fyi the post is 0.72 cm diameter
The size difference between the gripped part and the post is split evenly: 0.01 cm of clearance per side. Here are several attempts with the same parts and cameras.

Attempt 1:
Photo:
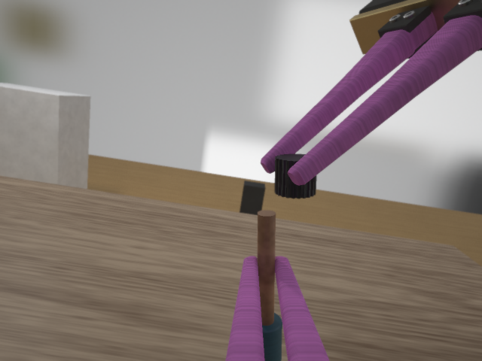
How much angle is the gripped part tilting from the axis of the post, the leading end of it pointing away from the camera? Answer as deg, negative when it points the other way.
0
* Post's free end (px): [266, 213]

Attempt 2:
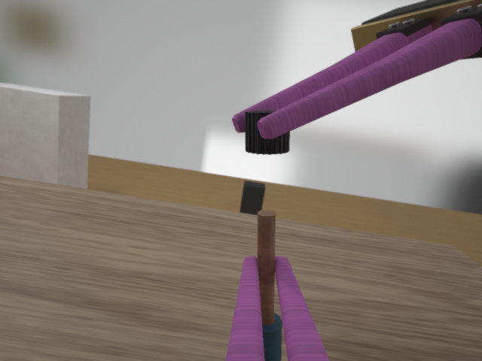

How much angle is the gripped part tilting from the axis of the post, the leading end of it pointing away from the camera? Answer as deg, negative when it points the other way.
0
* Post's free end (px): [266, 213]

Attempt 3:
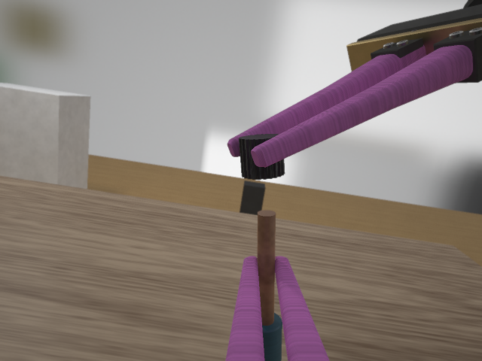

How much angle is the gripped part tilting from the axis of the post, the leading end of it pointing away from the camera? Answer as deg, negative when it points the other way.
0
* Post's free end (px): [266, 213]

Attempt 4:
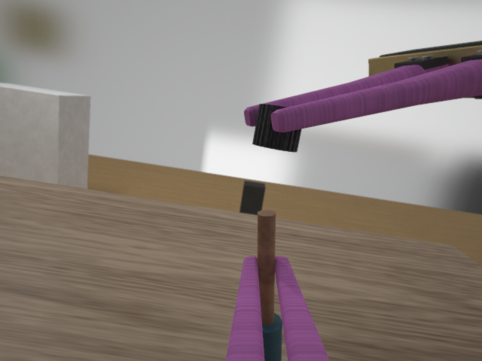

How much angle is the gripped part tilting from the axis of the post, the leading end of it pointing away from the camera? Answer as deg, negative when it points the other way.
-5
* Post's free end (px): [266, 213]
